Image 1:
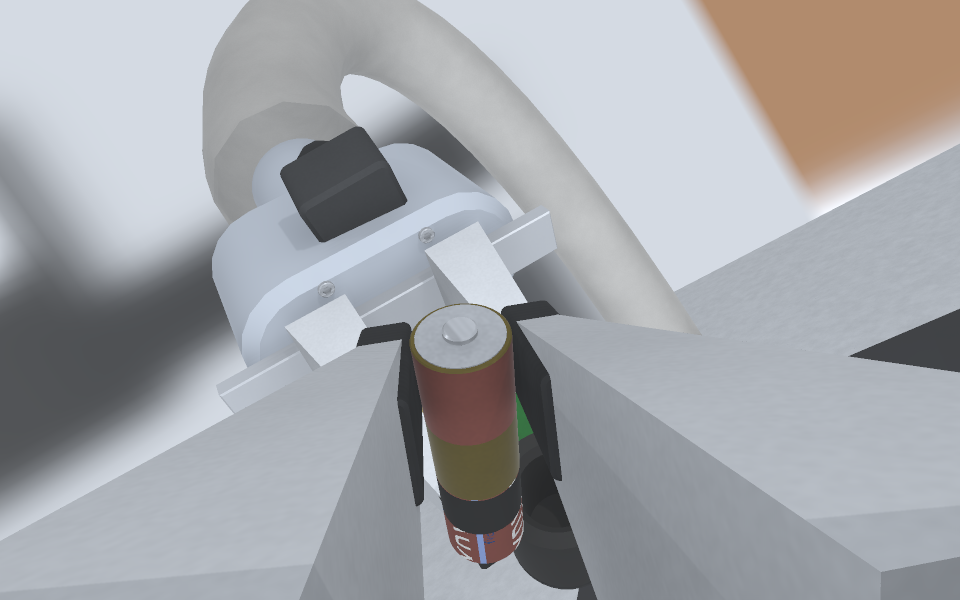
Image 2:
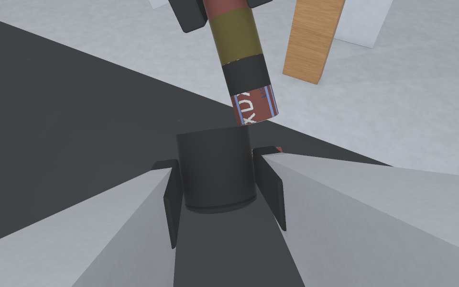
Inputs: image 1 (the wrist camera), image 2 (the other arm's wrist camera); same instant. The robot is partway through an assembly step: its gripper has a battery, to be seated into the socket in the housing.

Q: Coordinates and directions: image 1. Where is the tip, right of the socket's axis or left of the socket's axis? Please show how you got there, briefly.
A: Tip at (485, 528), socket at (556, 485)
Gap along the axis ≈ 1.4 mm
Pushed straight in, it lands at (486, 530)
Its miss has a component of 79.7 px left
Scale that way ≈ 5.16 px/mm
Offset = 79.7 / 5.16 = 15.4 mm
Answer: Left
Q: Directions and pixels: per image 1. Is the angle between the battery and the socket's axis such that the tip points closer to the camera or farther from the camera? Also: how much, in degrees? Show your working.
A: If it were straight, the battery would be seen about 23° from end-on
It's seen about 31° from end-on
Its back end leans 31 - 23 = 8° farther from the camera, so its tip points closer to the camera
Answer: 8° closer
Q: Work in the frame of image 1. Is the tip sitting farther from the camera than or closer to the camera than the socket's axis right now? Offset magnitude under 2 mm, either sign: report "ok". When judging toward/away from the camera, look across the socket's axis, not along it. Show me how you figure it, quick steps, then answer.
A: Image 1: tip at (485, 528), socket at (556, 485)
Image 2: tip at (258, 119), socket at (211, 129)
Let g be the gap along the axis, d the offset away from image 1's camera, and s the offset to the right in image 1
s ≈ -15.4 mm
In image 1 it looks -5.7 mm out along the axis: 0.41 g + 0.9 d + 0.13 s = -5.7
In image 2 it looks 1.4 mm out along the axis: 1.0 g - 0.01 d = 1.4
Solving: g = 1.4 mm, d = -4.7 mm
Answer: Closer
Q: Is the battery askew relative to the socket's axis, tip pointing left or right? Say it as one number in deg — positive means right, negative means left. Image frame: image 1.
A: -7
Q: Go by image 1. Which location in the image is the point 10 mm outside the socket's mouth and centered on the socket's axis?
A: (552, 462)
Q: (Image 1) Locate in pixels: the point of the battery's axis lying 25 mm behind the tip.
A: (475, 446)
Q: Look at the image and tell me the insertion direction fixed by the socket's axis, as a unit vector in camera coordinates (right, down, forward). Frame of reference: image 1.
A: [0.17, 0.65, 0.74]
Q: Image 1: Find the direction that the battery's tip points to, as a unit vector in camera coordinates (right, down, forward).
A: [0.08, 0.77, 0.63]
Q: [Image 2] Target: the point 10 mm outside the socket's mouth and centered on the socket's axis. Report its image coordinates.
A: (208, 100)
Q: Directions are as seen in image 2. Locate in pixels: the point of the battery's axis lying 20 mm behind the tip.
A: (242, 61)
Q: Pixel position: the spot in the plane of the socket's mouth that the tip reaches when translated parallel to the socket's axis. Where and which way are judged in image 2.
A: (258, 123)
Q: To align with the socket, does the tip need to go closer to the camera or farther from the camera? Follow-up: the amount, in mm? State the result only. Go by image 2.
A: 1.3 mm closer
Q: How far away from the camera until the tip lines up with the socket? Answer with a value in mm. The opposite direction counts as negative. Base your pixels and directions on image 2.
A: -1.3
